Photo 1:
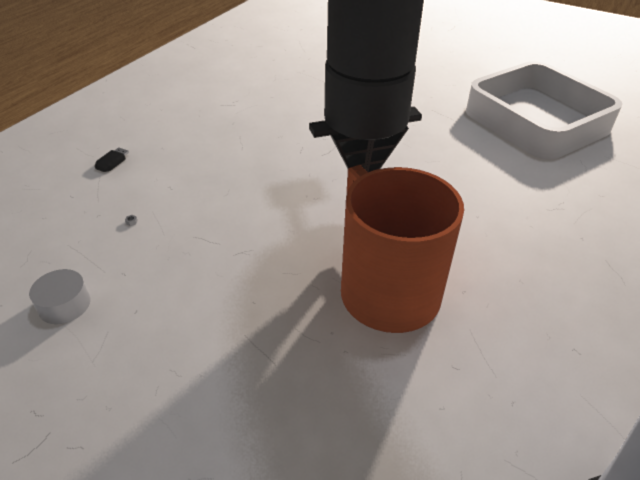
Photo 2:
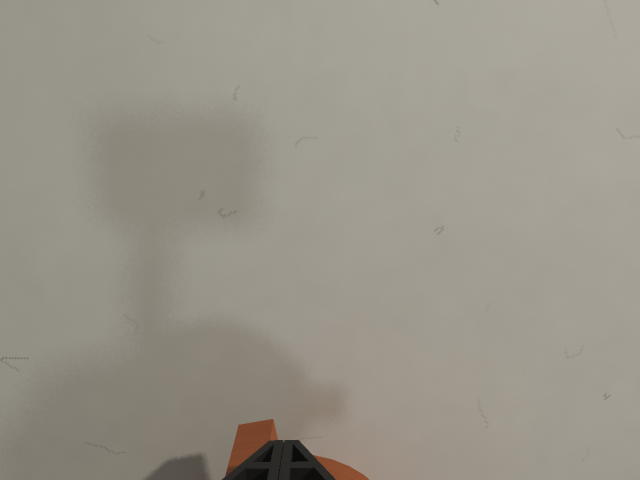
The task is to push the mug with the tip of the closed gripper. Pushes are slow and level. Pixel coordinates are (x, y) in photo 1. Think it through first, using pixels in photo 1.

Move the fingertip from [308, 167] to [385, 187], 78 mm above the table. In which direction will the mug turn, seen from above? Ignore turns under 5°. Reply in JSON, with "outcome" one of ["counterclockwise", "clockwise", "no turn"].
Center of mass: [392, 252]
Looking along the push, its line passes 30 mm left of the center of mass.
Pushing on the left turns it clockwise.
Answer: {"outcome": "clockwise"}
